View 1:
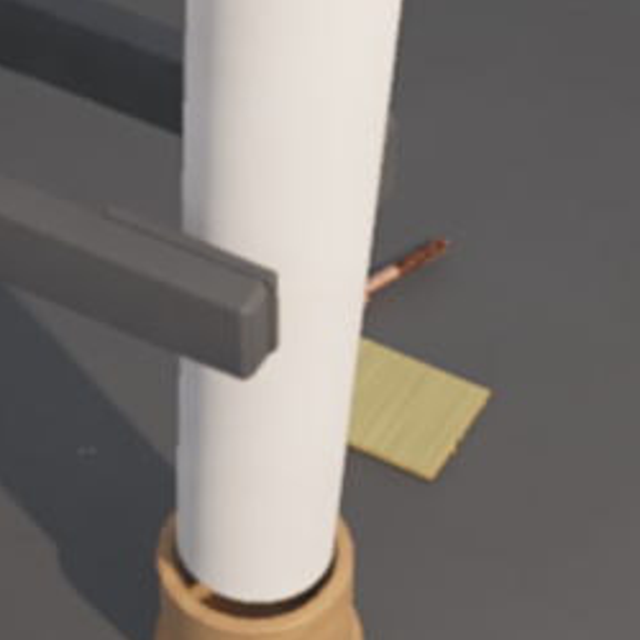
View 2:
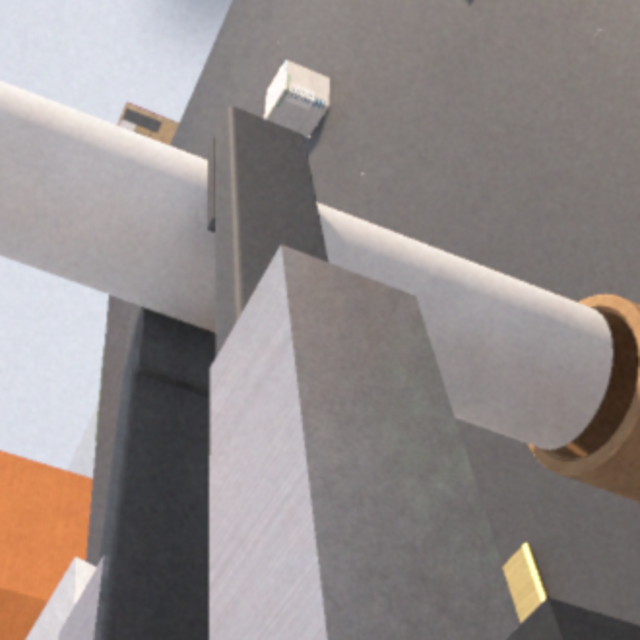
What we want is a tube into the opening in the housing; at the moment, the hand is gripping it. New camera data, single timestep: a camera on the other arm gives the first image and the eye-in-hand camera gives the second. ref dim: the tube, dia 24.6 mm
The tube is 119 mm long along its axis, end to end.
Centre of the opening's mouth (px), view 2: [579, 382]
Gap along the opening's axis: 0.3 cm
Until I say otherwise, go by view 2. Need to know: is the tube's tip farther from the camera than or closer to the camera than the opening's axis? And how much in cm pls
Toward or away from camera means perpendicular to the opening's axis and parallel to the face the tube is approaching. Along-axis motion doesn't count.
0.0 cm
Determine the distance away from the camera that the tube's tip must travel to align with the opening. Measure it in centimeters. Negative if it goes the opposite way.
0.0
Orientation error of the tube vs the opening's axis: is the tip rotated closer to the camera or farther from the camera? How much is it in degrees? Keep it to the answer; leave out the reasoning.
4.0° closer
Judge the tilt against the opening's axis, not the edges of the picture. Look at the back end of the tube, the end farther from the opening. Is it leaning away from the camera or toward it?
Away
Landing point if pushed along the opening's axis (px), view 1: [255, 551]
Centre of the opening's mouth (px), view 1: [254, 552]
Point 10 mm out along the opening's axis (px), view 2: [529, 363]
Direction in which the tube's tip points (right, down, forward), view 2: [0.93, 0.35, 0.14]
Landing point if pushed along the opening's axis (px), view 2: [579, 382]
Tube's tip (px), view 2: [563, 376]
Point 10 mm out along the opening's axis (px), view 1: [253, 510]
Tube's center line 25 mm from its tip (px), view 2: [428, 327]
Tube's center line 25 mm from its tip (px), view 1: [262, 428]
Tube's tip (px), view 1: [255, 538]
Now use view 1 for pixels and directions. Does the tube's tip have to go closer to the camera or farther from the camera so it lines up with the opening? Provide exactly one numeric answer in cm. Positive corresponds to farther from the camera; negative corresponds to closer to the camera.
0.0
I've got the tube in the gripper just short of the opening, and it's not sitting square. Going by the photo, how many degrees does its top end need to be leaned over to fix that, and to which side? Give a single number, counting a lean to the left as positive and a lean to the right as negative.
4.0°
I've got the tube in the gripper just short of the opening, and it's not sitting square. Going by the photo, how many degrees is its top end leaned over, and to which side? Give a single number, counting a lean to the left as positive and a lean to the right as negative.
-4.0°
